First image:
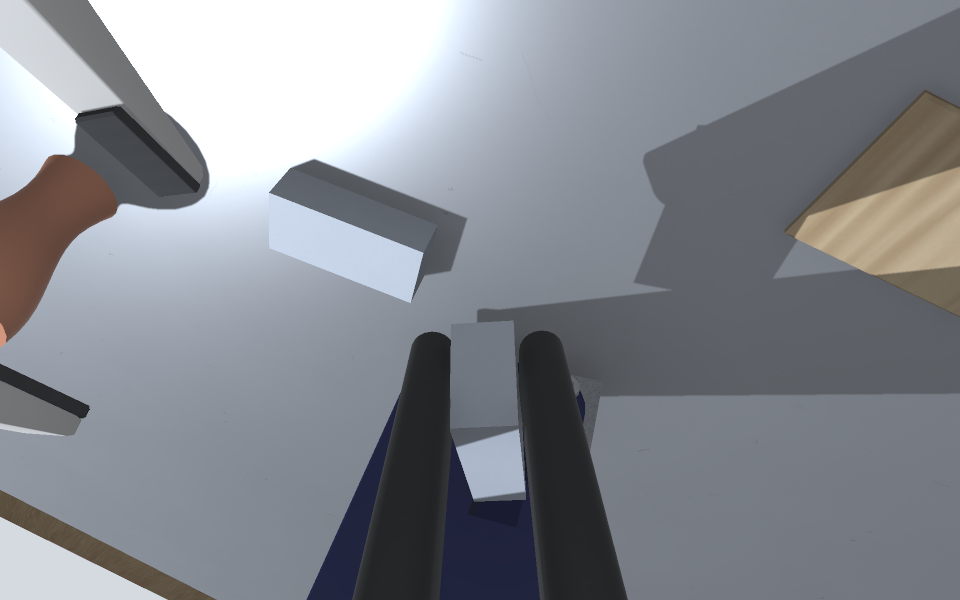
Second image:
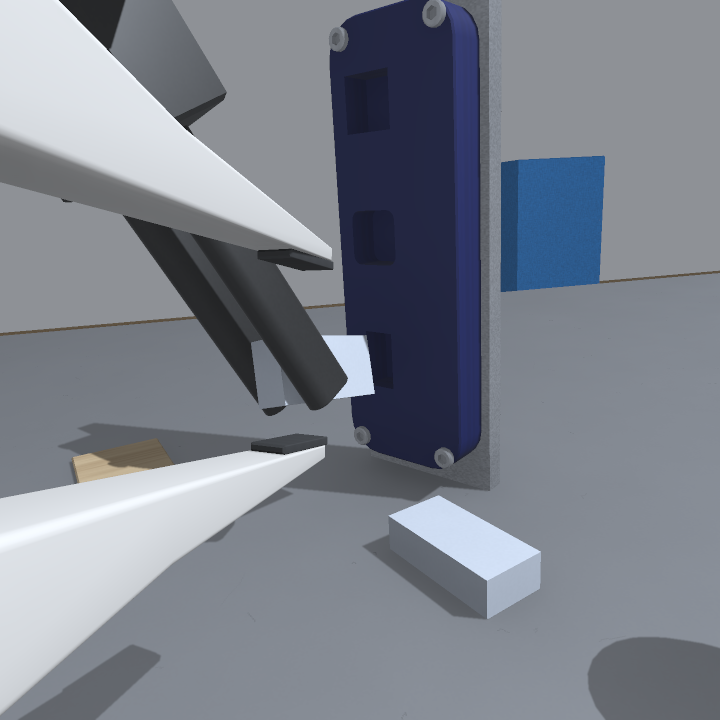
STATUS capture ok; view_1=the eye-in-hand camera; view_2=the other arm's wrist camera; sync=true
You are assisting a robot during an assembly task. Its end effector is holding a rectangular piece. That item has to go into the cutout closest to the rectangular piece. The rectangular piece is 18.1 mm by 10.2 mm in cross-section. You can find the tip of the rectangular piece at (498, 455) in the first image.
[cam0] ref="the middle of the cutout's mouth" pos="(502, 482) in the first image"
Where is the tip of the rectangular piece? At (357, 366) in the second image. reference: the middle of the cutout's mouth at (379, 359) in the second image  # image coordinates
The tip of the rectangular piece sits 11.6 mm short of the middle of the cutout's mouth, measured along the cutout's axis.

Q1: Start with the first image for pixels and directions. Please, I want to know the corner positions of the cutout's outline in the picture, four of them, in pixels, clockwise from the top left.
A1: (490, 441), (535, 451), (516, 527), (467, 514)
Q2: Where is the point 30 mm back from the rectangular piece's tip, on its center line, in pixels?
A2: (486, 392)
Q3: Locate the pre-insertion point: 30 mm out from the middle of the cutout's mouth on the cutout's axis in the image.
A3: (504, 400)
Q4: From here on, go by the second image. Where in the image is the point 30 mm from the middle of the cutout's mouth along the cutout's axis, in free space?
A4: (314, 384)
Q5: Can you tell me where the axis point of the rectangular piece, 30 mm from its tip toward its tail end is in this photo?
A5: (288, 371)
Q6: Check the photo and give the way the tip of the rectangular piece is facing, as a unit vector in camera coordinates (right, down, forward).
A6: [0.62, -0.04, 0.78]
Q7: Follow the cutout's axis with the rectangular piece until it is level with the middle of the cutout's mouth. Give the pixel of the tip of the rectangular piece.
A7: (381, 358)
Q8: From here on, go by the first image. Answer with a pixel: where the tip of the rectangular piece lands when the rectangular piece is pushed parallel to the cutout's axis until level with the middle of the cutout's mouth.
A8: (498, 484)
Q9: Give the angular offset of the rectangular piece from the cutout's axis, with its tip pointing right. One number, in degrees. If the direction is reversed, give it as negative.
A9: 4
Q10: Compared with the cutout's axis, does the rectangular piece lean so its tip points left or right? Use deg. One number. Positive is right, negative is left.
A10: 4
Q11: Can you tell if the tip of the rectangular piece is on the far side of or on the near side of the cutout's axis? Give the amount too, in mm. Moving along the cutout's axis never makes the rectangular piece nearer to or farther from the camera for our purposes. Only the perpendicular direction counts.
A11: Near side, 0.5 mm
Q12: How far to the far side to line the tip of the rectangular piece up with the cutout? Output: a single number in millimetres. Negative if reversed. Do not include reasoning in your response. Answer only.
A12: 0.5
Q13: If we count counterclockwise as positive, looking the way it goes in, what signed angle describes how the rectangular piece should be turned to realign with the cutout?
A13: -16°
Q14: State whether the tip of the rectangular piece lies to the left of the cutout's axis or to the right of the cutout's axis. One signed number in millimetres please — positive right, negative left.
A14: -0.9
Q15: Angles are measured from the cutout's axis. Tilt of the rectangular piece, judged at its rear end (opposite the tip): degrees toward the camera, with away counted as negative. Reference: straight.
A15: 11°
